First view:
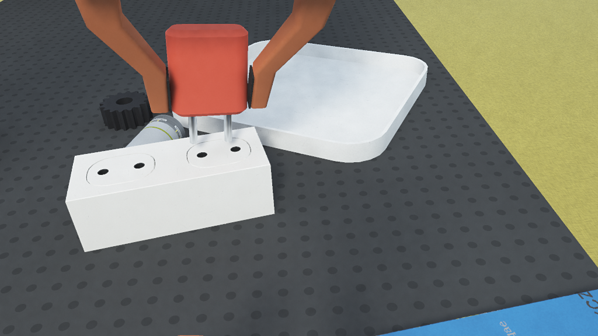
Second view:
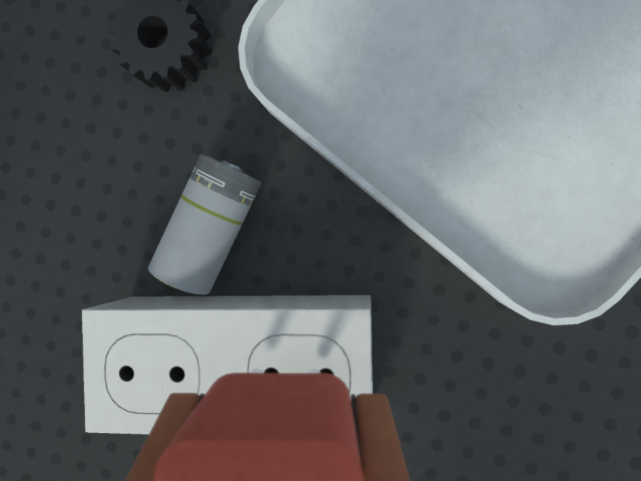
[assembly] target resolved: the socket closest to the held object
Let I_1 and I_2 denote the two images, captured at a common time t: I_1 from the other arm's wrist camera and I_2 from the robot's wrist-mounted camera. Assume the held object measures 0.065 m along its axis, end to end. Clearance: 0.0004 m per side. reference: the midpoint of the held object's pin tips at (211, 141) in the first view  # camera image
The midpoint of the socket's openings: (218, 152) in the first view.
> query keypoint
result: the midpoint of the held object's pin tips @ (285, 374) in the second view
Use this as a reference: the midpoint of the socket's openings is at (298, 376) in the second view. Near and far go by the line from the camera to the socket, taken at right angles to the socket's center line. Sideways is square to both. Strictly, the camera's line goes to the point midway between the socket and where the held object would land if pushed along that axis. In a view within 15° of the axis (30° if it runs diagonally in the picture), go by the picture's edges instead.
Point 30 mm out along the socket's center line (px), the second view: (280, 410)
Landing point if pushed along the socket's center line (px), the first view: (212, 150)
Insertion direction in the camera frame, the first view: [0.04, 0.83, 0.56]
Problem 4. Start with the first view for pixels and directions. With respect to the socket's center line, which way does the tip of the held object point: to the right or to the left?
Left
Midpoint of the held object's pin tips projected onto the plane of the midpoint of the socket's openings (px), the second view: (289, 369)
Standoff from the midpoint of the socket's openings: 6.0 mm
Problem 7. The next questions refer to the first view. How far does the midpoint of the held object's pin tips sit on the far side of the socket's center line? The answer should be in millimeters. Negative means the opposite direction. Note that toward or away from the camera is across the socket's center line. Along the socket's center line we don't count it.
2.2
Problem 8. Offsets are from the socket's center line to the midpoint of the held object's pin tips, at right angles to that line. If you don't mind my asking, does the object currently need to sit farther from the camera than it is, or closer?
closer
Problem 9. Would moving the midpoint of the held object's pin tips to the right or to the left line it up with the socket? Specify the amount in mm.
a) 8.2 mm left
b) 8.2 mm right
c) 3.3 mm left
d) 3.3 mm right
d
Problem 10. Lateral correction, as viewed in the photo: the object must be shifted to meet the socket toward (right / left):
Right
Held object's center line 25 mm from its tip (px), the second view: (277, 403)
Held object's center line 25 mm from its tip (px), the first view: (209, 101)
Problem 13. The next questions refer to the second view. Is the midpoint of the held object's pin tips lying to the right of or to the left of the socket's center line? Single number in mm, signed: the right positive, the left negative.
-4.0
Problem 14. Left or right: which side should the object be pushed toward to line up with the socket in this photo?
right
